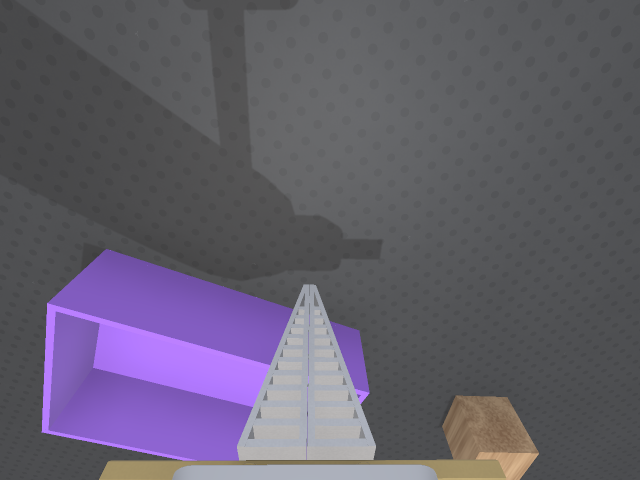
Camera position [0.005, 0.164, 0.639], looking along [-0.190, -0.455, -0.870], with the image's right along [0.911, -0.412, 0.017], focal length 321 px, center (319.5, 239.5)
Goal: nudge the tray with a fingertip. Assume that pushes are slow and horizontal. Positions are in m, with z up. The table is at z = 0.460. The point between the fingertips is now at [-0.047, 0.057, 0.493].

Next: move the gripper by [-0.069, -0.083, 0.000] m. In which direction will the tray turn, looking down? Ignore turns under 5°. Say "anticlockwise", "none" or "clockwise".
clockwise

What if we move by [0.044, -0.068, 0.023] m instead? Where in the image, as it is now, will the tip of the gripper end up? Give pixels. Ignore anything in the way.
[426, 376]

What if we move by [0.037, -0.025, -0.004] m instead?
[382, 297]
